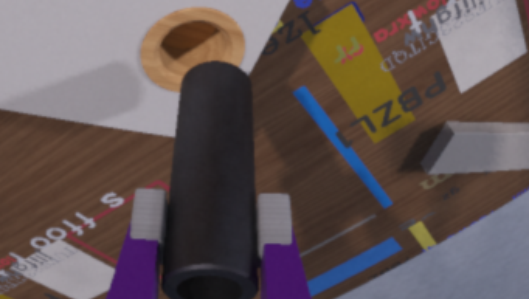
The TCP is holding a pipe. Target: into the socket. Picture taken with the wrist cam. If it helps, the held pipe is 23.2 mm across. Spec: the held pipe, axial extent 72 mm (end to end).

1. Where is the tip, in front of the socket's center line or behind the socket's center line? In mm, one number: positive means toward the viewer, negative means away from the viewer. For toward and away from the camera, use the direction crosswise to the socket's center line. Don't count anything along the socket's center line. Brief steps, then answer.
Tip at (216, 88), socket at (193, 53)
Gap along the axis ≈ 16.0 mm
Pushed straight in, it lands at (207, 58)
Its miss has a component of 8.5 px away from the viewer
Scale that way ≈ 2.28 px/mm
Offset = 8.5 / 2.28 = 3.7 mm
=> -3.7
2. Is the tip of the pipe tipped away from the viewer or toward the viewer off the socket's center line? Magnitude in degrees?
2 degrees away
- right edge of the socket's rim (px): (226, 44)
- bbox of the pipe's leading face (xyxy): [180, 60, 252, 114]
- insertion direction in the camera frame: [-0.25, -0.65, 0.72]
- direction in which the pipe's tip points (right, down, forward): [-0.04, -0.66, 0.75]
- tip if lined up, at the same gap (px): (201, 83)
